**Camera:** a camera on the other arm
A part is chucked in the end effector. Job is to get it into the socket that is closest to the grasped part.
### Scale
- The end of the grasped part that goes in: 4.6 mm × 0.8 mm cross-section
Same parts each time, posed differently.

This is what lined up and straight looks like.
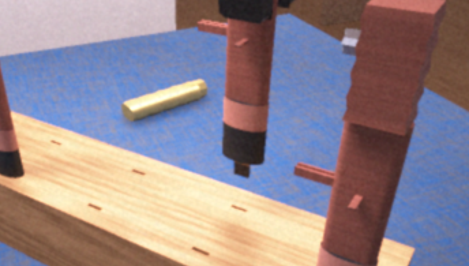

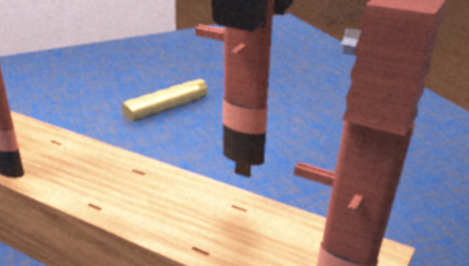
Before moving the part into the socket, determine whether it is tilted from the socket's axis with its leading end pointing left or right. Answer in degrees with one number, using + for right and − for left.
1.3
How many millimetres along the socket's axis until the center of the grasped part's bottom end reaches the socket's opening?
10.1 mm

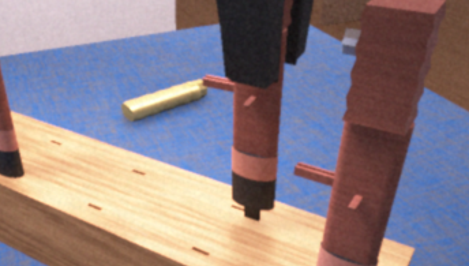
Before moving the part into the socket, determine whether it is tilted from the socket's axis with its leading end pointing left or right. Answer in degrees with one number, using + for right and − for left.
1.7
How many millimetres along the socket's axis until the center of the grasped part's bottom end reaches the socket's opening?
1.0 mm

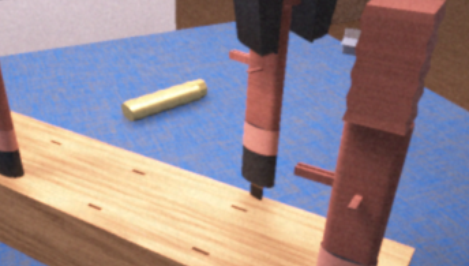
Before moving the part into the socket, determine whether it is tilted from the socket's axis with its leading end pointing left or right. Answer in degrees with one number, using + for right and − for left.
0.0
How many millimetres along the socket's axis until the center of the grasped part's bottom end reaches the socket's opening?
0.4 mm

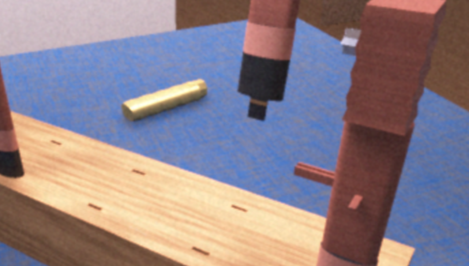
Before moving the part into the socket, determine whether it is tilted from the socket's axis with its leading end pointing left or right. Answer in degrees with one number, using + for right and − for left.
-4.7
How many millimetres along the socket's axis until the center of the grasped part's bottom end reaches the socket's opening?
29.3 mm

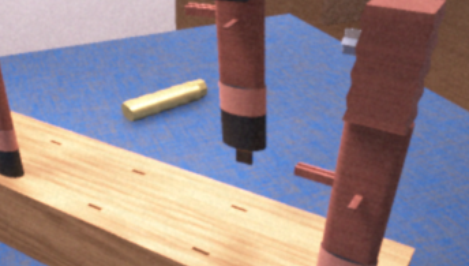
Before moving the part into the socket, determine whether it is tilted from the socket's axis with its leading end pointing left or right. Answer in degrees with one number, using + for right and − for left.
4.5
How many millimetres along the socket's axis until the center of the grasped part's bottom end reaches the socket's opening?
17.5 mm
